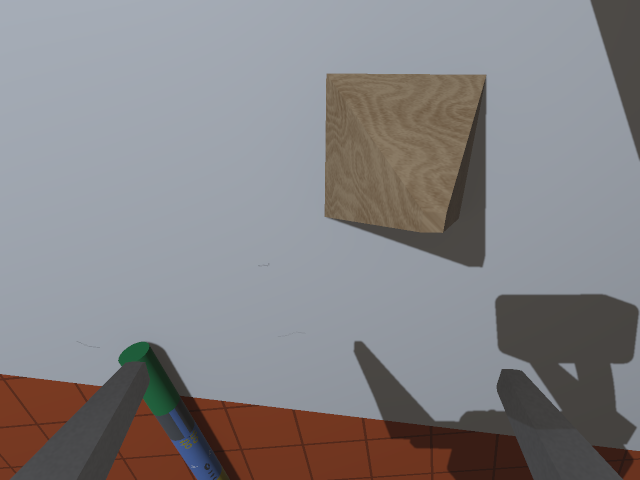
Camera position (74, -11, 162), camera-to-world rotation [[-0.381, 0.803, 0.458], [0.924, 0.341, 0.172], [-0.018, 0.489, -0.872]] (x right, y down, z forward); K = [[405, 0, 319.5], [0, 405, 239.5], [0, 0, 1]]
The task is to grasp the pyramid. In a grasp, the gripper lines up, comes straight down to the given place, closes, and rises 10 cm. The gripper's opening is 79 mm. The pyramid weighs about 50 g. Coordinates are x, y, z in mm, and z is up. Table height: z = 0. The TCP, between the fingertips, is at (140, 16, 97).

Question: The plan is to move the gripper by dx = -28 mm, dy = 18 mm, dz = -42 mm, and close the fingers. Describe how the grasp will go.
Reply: It's held firmly, and lifts cleanly.
